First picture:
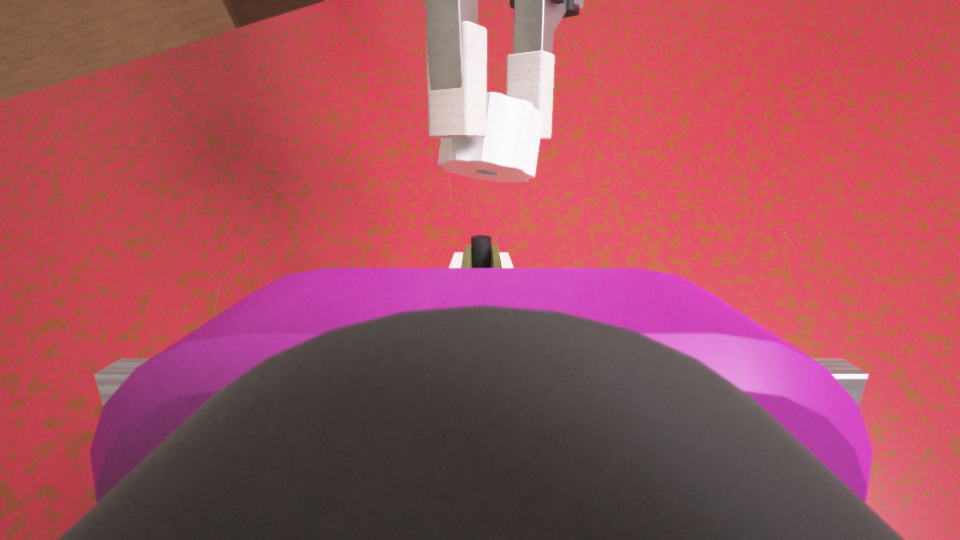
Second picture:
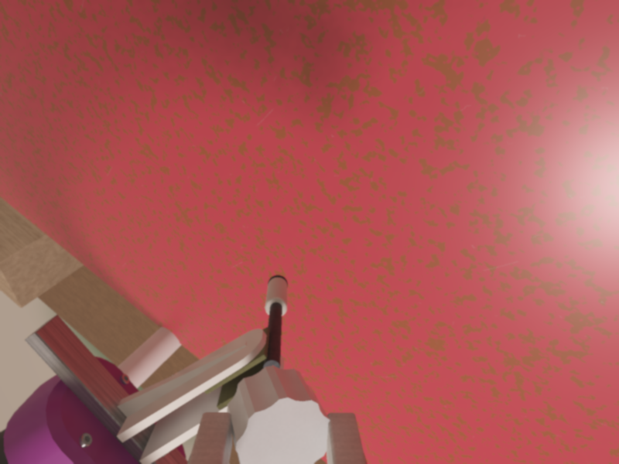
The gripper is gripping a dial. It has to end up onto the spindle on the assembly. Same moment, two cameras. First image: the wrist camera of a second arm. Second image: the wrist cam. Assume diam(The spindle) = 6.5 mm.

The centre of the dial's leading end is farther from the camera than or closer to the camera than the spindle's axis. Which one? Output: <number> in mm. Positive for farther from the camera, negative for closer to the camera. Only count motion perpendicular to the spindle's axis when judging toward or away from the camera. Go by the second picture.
1.5
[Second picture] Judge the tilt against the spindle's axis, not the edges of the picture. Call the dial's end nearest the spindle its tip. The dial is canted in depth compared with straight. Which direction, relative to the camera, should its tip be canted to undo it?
Toward the camera
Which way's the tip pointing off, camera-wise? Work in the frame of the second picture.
Away from the camera.
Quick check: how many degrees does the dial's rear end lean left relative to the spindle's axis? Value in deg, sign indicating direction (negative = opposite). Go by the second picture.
-16
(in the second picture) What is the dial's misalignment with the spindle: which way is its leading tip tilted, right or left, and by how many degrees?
Left, 16 degrees
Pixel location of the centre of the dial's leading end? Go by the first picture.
(486, 172)
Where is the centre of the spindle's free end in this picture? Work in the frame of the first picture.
(481, 237)
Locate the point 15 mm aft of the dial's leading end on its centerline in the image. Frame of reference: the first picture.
(492, 123)
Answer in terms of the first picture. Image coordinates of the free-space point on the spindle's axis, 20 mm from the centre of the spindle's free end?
(481, 173)
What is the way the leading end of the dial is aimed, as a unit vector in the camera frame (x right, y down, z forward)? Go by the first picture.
[-0.13, 0.99, 0.04]
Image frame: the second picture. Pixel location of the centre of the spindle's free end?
(271, 367)
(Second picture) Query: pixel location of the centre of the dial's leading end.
(270, 404)
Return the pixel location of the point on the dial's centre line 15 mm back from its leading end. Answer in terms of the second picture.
(282, 433)
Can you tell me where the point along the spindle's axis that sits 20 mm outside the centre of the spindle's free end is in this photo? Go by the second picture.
(269, 400)
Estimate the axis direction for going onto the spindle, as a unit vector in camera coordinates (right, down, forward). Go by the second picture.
[-0.04, -0.25, 0.97]
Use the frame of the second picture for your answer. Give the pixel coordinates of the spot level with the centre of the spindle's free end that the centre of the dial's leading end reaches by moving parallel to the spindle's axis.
(272, 371)
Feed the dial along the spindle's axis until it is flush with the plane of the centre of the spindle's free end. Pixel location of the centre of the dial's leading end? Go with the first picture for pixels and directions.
(485, 237)
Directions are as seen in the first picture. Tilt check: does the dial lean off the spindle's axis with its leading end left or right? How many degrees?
Left, 8 deg
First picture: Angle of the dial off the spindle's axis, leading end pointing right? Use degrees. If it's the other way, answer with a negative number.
-8
